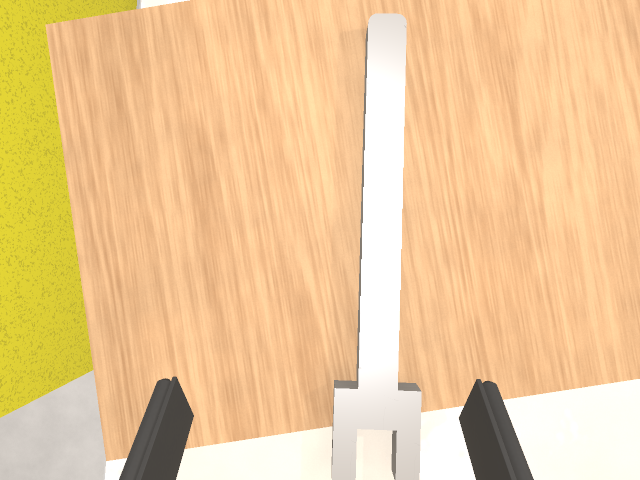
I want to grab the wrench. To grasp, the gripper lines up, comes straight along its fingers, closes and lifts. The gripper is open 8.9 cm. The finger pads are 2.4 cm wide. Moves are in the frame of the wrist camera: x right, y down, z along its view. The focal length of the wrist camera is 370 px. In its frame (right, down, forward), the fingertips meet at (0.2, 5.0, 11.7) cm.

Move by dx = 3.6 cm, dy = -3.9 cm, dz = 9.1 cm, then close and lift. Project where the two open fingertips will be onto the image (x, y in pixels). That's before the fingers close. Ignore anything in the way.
(308, 260) and (466, 260)

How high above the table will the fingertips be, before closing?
1.7 cm

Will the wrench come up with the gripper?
Yes.

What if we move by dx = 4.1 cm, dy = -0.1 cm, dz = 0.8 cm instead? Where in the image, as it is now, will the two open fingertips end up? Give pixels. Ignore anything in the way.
(316, 383) and (579, 385)

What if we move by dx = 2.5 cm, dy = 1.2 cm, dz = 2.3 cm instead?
(273, 402) and (509, 404)

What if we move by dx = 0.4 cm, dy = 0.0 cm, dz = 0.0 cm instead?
(198, 396) and (479, 399)

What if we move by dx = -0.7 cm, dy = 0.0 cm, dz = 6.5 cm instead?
(219, 340) and (399, 342)

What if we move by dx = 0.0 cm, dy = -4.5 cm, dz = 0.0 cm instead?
(186, 254) and (466, 255)

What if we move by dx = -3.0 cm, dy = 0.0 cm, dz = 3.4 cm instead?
(142, 362) and (359, 364)
